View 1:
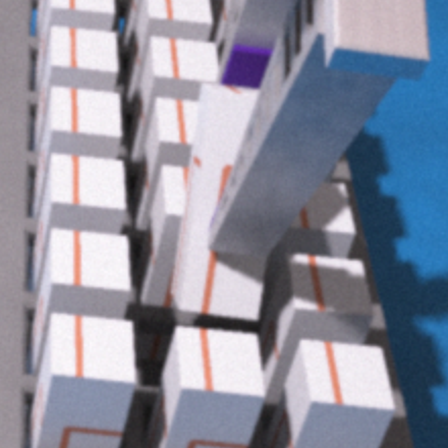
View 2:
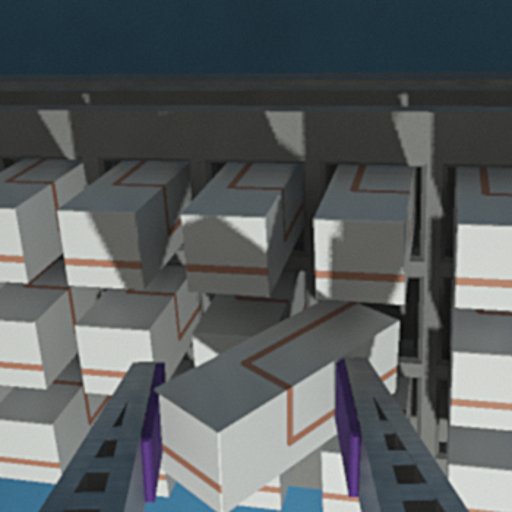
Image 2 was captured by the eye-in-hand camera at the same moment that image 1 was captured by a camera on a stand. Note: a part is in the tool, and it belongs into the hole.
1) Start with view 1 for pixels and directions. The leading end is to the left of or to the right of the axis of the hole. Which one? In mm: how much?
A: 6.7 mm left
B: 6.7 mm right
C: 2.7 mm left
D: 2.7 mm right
D
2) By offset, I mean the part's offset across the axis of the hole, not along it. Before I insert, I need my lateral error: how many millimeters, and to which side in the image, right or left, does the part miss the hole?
2.7 mm, right
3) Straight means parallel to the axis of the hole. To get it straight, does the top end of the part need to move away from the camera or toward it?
Toward
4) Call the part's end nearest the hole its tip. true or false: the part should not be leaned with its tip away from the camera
false
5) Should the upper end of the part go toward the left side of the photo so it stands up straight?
No
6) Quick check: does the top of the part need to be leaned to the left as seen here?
No.
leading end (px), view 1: (212, 306)
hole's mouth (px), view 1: (186, 353)
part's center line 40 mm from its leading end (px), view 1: (239, 129)
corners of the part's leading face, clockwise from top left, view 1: (170, 293), (244, 303), (256, 320), (179, 310)
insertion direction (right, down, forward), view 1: [-0.08, 0.75, 0.65]
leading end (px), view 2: (365, 341)
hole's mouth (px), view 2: (373, 317)
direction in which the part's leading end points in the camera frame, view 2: [0.70, -0.26, 0.67]
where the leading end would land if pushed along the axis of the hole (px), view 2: (372, 306)
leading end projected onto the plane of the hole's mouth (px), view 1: (198, 354)
